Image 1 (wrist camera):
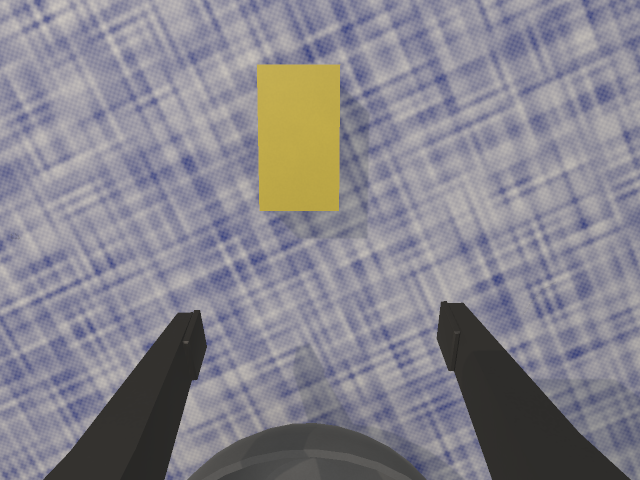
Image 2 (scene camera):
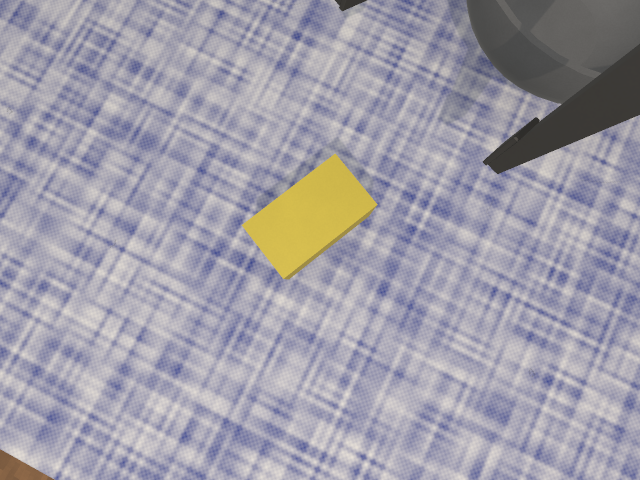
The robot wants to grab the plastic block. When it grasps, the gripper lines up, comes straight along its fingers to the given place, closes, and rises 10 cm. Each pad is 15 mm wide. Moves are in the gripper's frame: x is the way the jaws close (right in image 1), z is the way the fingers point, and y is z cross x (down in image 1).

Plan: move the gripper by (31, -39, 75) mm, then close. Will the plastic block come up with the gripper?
No.
